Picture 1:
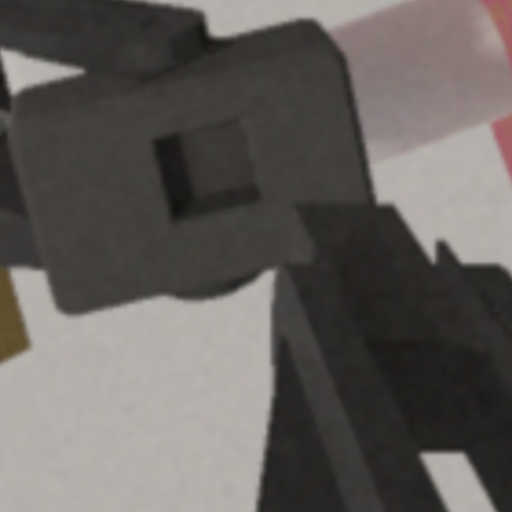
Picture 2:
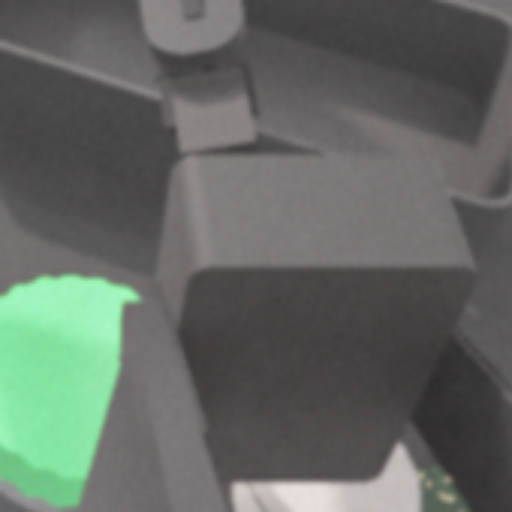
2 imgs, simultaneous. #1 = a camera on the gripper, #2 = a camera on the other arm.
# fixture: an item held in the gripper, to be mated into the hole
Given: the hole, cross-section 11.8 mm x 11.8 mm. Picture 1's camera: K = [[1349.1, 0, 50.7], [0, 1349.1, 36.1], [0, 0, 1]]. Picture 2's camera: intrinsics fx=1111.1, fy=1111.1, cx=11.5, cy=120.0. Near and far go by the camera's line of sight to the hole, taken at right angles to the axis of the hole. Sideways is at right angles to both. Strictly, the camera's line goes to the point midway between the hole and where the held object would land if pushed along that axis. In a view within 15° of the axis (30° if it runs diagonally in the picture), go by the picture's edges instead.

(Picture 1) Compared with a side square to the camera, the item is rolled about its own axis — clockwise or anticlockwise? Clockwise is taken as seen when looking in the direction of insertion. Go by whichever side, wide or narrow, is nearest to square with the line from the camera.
Clockwise
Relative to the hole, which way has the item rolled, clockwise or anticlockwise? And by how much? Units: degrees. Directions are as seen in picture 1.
Clockwise, 15°
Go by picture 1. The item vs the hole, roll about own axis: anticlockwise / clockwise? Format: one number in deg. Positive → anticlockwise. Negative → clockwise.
-15
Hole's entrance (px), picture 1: [208, 171]
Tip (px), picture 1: [340, 249]
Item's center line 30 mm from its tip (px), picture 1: [411, 386]
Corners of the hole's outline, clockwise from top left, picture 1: [154, 140], [243, 118], [262, 202], [174, 223]
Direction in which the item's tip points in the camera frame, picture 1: [0.00, -0.25, 0.97]
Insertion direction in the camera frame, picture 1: [0.00, -0.25, 0.97]
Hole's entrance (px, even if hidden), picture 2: [254, 282]
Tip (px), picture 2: [222, 171]
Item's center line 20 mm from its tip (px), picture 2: [206, 79]
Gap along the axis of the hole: 28.6 mm
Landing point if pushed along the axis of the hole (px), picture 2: [252, 334]
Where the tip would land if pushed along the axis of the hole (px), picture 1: [294, 161]
